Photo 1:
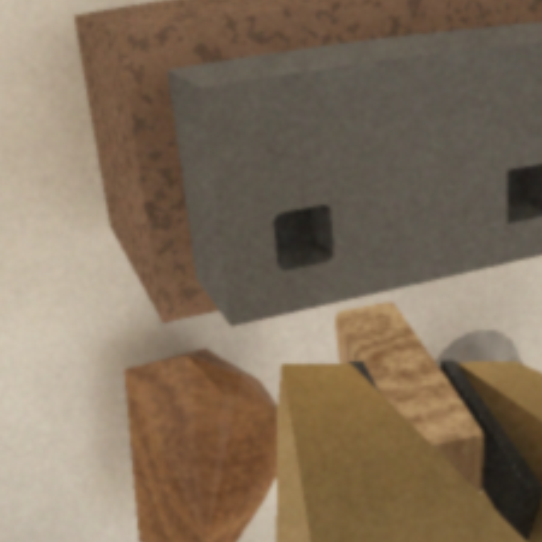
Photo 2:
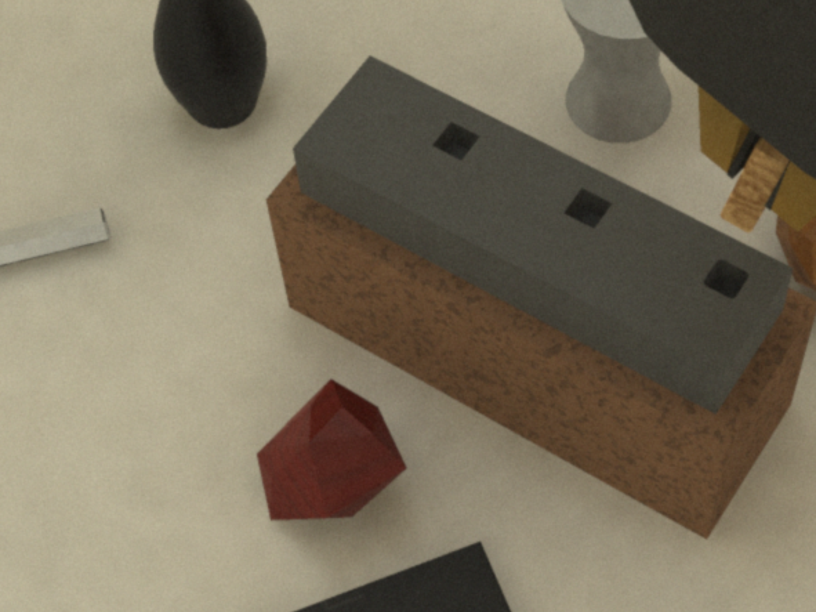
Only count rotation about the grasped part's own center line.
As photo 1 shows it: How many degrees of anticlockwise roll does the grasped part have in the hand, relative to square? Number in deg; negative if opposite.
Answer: 12
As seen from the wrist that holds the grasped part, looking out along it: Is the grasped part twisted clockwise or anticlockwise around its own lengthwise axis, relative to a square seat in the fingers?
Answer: anticlockwise
